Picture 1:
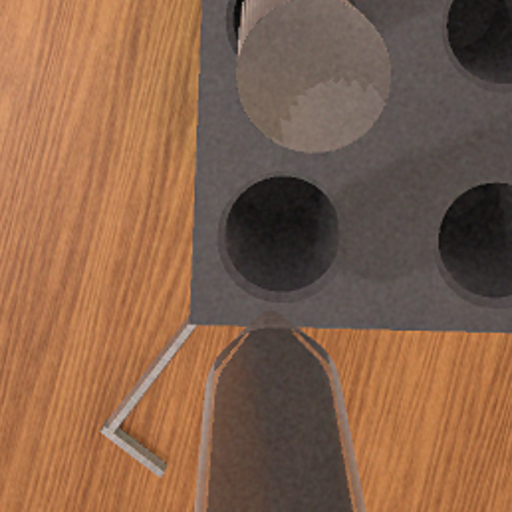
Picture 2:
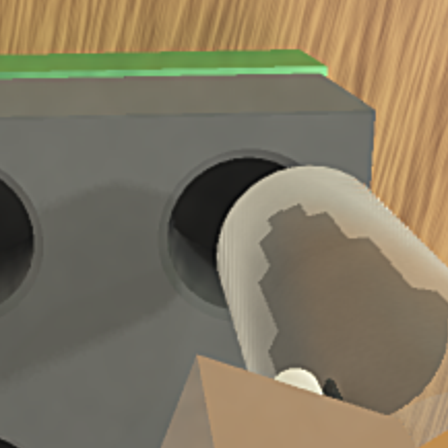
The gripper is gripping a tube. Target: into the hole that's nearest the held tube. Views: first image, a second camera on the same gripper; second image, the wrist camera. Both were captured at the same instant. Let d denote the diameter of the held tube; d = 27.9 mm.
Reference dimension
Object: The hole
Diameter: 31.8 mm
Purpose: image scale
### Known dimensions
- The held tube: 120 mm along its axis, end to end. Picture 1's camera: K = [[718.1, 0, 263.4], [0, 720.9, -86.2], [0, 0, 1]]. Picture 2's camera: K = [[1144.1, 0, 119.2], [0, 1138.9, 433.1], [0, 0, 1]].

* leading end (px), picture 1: (269, 324)
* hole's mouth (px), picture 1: (283, 237)
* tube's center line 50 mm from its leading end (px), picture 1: (278, 496)
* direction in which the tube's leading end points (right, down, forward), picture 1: [-0.02, -0.01, 1.00]
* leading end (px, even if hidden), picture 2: (284, 218)
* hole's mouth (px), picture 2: (246, 238)
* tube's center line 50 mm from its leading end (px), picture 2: (331, 298)
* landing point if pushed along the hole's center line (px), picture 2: (267, 190)
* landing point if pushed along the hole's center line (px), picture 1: (266, 272)
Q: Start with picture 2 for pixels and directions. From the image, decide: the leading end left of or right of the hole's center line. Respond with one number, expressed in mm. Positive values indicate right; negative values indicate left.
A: 3.8
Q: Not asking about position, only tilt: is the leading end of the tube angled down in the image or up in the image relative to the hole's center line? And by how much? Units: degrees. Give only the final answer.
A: 0°
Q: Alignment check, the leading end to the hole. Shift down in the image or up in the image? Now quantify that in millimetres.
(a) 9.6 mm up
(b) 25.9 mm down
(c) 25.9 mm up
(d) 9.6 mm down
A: d
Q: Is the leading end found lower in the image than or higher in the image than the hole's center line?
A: higher
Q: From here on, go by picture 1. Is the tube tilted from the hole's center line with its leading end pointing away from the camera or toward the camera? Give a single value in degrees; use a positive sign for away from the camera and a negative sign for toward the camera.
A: 0
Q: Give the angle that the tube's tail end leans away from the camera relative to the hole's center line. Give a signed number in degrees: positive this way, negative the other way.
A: 0
